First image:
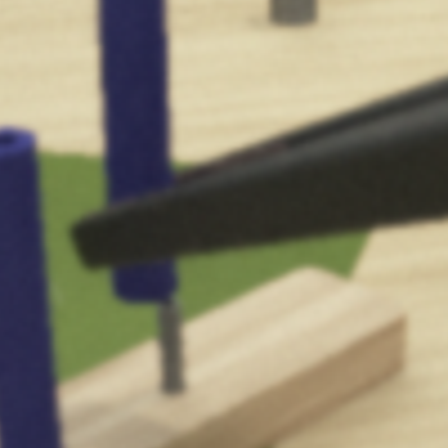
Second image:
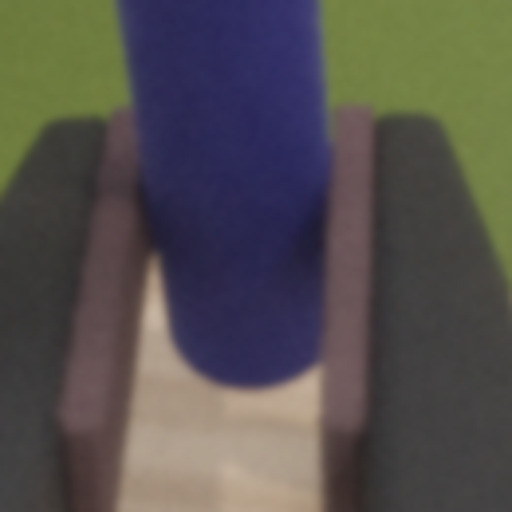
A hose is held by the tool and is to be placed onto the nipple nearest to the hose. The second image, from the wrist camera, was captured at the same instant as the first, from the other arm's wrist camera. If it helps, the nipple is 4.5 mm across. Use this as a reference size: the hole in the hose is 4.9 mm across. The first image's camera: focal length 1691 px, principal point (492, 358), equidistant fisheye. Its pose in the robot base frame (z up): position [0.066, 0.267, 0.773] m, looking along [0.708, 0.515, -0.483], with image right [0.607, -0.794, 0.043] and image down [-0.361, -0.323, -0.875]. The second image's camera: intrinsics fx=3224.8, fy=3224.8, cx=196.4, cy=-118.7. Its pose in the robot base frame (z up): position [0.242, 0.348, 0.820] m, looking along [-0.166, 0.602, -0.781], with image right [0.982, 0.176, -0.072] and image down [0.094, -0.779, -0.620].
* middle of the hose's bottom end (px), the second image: (253, 316)
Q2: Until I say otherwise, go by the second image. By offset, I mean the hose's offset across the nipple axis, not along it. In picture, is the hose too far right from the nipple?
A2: No
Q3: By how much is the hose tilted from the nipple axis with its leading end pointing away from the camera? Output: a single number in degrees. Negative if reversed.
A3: 0
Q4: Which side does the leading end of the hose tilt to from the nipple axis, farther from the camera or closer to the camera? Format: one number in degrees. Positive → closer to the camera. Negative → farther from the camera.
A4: 0
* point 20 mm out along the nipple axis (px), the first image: (163, 184)
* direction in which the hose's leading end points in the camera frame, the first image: [-0.04, 0.87, 0.48]
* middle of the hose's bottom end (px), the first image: (145, 290)
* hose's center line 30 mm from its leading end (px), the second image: (219, 13)
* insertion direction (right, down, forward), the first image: [-0.04, 0.87, 0.48]
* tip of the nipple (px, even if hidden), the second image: (358, 350)
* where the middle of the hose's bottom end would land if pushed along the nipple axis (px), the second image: (258, 356)
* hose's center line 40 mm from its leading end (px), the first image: (133, 39)
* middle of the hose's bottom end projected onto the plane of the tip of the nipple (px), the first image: (146, 317)
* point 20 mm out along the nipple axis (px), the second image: (345, 164)
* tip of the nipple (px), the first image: (168, 302)
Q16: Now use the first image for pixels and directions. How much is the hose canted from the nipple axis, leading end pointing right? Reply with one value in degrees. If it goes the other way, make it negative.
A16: 0
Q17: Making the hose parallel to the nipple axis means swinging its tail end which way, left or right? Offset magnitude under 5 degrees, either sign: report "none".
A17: none
